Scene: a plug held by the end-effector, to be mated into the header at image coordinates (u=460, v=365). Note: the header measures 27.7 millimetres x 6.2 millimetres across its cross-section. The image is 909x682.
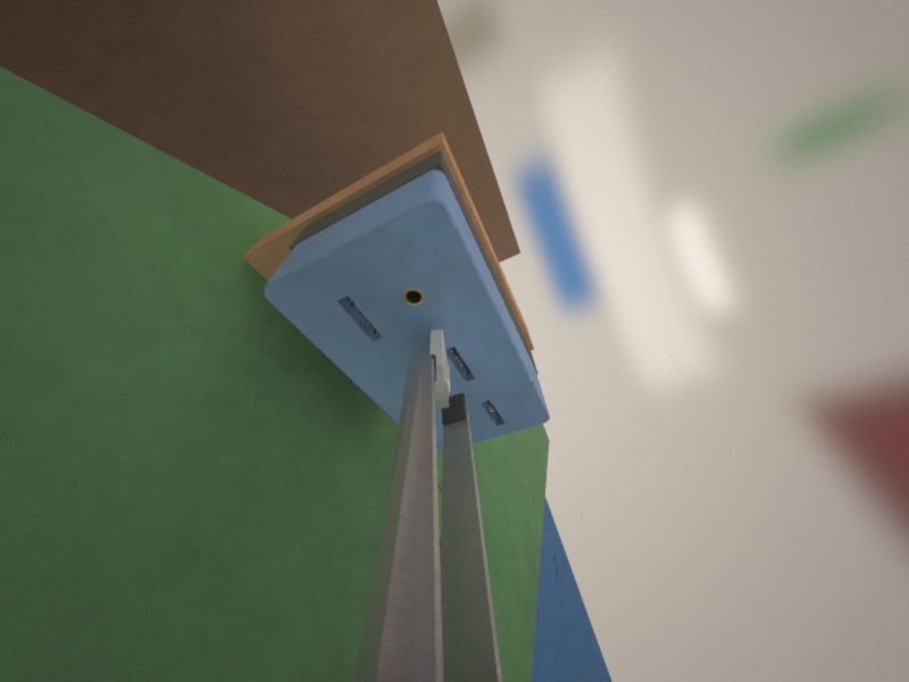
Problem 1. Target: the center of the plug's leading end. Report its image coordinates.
x=440, y=350
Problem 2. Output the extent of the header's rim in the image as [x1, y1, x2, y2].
[443, 346, 475, 382]
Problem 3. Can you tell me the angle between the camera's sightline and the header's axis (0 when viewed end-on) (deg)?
45
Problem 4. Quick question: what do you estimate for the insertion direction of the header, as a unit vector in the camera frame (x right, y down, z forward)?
[-0.04, -0.66, 0.75]
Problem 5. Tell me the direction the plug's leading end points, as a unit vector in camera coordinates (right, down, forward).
[-0.02, -0.64, 0.77]
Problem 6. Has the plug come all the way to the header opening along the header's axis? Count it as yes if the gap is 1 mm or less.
yes
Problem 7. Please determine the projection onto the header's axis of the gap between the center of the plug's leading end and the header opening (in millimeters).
0.8
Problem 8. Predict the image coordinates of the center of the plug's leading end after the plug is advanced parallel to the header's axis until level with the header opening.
x=440, y=349
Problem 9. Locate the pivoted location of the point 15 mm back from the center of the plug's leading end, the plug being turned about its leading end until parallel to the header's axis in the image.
x=440, y=371
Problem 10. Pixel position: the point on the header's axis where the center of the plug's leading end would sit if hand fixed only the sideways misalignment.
x=460, y=366
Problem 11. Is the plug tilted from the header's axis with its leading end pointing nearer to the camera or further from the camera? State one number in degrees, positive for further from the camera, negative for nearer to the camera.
+2
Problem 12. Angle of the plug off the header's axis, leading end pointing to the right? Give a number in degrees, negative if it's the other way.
+1
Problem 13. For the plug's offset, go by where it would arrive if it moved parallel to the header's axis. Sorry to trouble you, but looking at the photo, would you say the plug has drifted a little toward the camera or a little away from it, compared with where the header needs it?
toward
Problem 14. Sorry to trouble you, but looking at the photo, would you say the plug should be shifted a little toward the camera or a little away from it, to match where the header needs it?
away
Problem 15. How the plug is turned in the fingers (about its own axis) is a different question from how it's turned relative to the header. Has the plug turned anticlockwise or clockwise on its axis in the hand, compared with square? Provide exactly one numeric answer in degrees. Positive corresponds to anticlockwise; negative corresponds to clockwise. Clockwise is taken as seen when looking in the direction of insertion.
-20
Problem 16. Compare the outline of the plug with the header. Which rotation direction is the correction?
Counterclockwise
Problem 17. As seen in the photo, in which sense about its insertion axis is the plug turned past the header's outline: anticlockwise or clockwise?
clockwise
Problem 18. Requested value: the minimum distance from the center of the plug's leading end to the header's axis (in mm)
16.1
